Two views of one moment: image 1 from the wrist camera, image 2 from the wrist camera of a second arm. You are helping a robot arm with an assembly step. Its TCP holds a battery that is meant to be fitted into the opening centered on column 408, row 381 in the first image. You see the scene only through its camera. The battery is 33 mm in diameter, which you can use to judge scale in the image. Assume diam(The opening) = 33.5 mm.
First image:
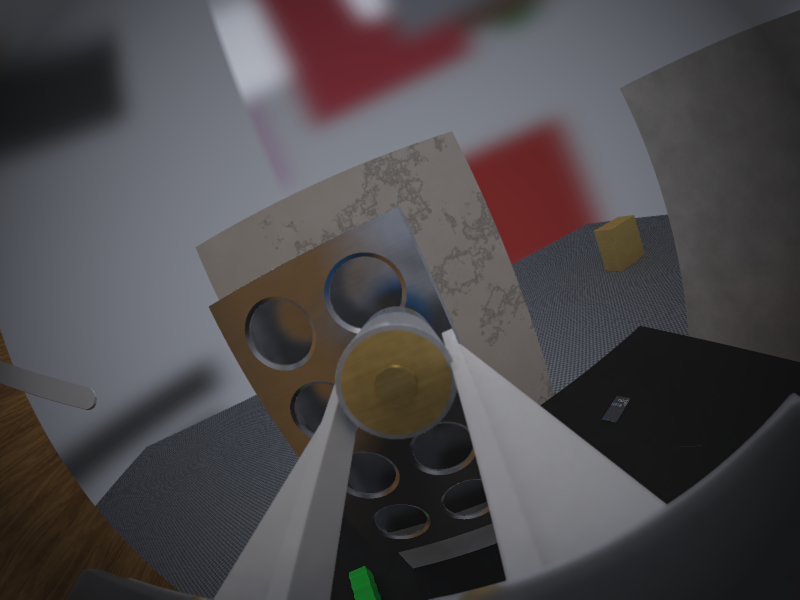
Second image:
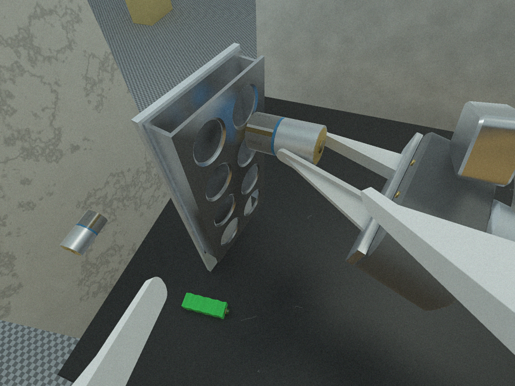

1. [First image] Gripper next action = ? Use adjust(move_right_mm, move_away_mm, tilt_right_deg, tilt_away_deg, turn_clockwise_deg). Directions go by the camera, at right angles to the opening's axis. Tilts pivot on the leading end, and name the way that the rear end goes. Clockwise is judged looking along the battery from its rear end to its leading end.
adjust(4.6, 21.2, 0, 8, 0)
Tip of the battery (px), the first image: (397, 343)
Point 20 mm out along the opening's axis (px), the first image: (409, 401)
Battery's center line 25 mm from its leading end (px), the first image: (396, 355)
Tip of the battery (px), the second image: (254, 130)
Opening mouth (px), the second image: (248, 148)
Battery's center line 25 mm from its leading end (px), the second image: (279, 136)
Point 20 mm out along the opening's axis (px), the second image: (266, 156)
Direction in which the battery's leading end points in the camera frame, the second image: [-0.87, -0.30, 0.39]
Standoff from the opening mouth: 4.4 mm
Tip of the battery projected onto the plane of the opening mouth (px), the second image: (250, 129)
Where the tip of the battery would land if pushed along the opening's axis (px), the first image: (397, 339)
